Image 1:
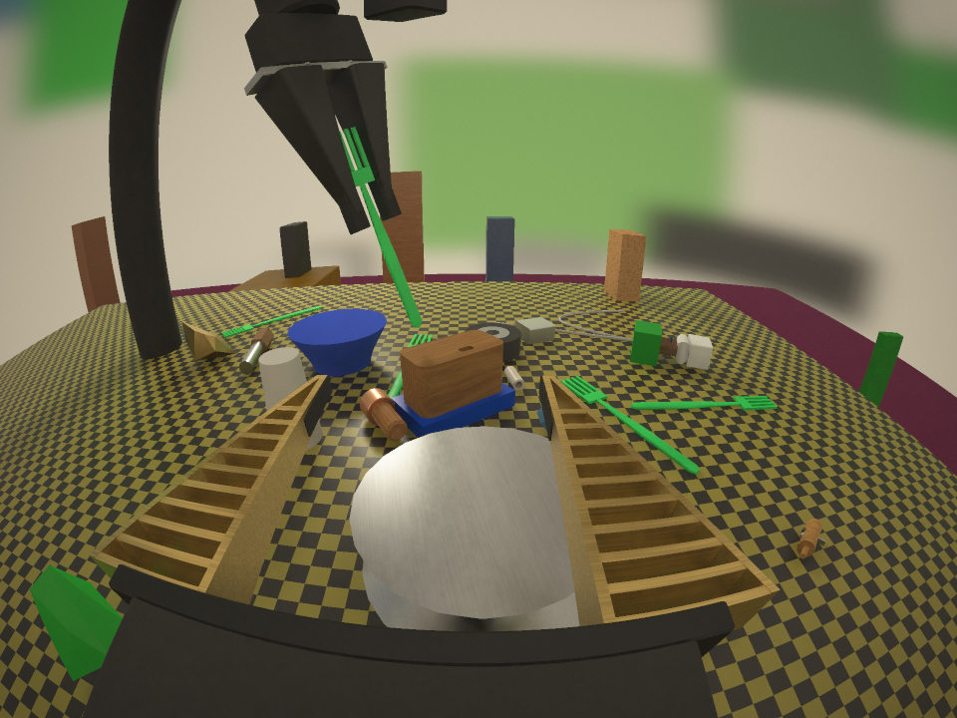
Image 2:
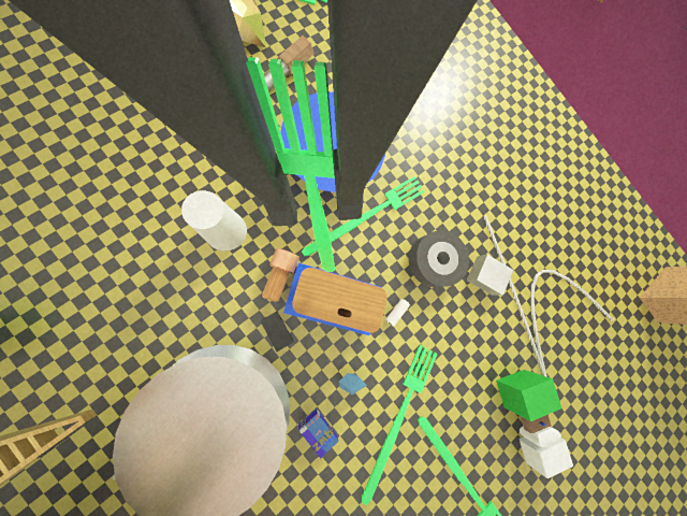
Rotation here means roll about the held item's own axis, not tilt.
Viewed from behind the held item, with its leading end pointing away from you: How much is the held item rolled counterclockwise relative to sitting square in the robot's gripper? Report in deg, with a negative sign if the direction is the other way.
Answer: -13
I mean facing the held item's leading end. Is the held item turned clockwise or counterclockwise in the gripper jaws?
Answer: Counterclockwise
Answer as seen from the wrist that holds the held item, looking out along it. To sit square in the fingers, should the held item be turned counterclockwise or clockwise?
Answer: Counterclockwise
